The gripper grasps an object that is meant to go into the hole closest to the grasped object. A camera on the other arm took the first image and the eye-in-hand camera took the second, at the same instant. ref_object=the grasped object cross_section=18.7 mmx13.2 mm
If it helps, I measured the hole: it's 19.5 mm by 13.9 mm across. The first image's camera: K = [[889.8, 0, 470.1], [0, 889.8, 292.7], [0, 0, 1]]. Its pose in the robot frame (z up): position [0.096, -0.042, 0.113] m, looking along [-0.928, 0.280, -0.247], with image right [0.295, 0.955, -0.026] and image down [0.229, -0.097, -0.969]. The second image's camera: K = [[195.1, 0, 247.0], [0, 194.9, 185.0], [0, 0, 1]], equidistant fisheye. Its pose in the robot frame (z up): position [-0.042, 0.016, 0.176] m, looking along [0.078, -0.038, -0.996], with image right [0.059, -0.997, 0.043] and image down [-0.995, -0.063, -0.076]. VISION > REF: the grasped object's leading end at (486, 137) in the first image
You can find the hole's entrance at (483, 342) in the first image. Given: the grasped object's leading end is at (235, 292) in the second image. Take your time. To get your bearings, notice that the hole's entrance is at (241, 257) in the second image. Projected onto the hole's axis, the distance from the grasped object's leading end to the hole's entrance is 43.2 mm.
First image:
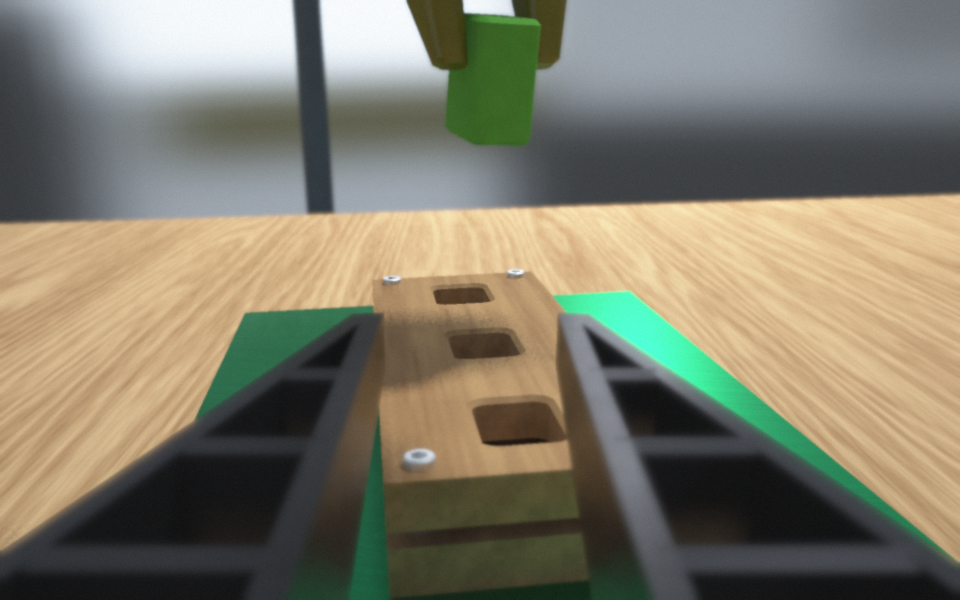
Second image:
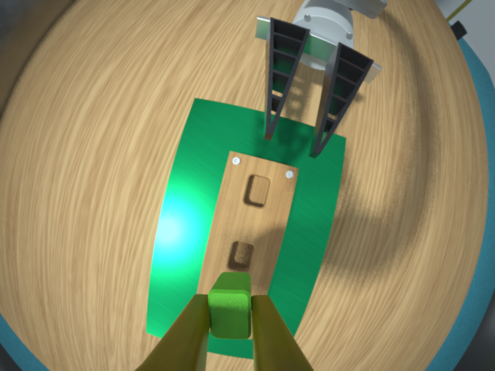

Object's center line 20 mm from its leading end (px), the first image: (493, 38)
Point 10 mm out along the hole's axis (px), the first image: (482, 297)
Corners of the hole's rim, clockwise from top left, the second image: (233, 240), (255, 245), (248, 273), (226, 268)
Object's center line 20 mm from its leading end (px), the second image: (230, 311)
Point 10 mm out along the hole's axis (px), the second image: (241, 262)
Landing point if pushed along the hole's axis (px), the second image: (236, 261)
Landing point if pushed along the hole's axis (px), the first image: (490, 336)
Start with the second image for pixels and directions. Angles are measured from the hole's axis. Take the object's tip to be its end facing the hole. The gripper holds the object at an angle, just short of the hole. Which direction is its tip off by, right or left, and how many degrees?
Right, 3.5 degrees
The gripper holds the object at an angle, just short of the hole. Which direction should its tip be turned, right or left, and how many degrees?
Left, 3.5 degrees
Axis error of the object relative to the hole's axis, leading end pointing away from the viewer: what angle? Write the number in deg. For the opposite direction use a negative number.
6.8
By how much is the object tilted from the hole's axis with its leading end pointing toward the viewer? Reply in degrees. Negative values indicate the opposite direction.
-6.8
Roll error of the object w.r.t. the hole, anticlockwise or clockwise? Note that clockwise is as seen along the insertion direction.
Anticlockwise
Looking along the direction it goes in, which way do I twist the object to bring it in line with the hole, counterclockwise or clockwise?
Twist it 14.0° clockwise.
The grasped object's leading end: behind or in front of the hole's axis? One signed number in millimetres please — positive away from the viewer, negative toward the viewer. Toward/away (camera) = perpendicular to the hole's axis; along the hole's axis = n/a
3.0
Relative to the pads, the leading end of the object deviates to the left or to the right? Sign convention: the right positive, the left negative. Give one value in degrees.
2.2
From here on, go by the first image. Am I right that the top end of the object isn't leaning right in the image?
No
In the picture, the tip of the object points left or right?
left
